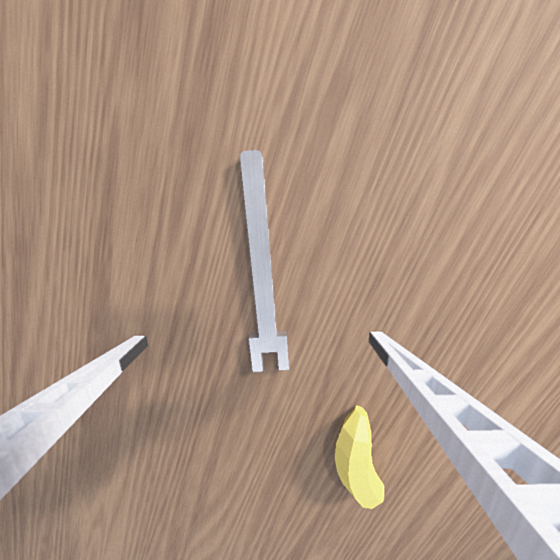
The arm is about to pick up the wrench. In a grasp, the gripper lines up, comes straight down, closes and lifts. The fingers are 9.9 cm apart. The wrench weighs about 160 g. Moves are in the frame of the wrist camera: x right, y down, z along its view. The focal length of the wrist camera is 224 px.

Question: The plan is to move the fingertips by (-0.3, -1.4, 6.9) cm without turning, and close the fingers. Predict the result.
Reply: It's held firmly, and lifts cleanly.

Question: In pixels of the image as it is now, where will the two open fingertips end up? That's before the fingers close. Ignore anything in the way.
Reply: (198, 297) and (328, 295)
